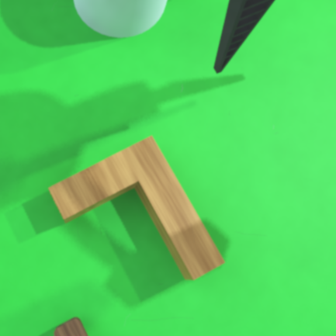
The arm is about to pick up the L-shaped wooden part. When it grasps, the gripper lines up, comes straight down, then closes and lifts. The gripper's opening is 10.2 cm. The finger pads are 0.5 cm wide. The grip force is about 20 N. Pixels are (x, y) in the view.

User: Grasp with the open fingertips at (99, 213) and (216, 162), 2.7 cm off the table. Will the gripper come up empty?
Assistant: No
